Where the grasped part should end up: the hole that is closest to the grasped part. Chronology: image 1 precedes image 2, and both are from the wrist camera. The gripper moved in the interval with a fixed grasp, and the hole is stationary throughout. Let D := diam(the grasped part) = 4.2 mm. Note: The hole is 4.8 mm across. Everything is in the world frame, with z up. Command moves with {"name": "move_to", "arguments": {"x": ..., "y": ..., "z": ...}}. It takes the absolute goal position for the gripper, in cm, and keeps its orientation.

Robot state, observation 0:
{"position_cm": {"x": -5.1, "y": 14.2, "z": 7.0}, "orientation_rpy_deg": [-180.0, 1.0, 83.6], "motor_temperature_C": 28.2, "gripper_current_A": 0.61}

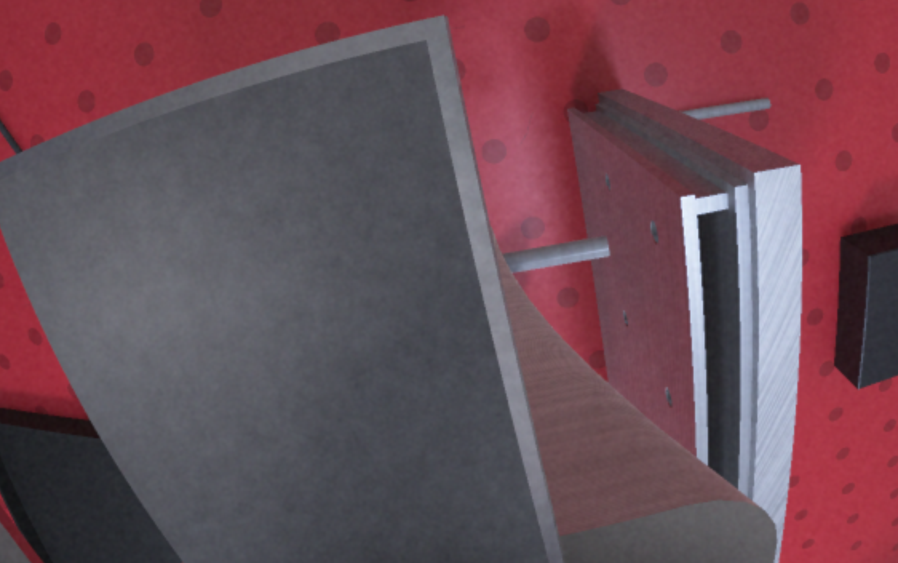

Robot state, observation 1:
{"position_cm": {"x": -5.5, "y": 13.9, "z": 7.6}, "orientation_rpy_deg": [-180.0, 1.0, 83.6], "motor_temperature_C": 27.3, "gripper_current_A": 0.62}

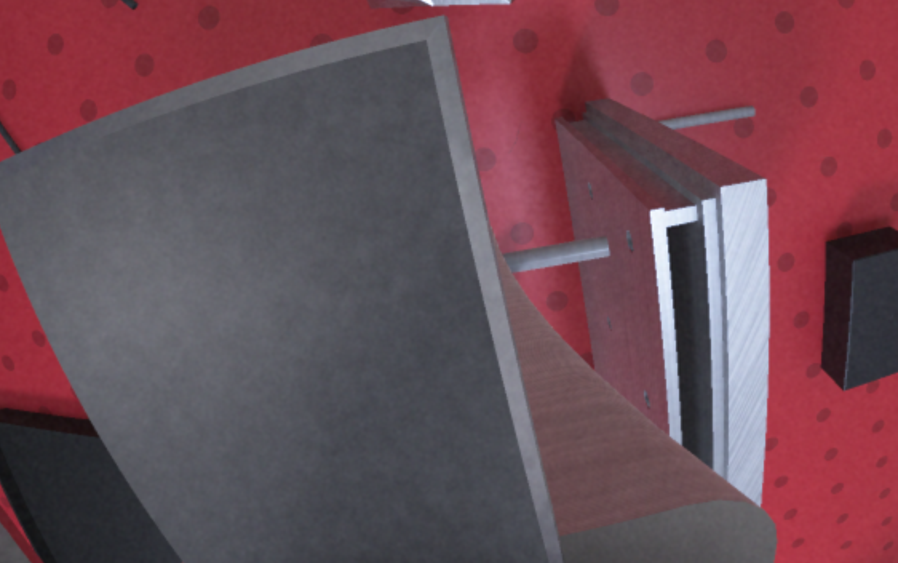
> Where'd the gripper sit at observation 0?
{"x": -5.1, "y": 14.2, "z": 7.0}
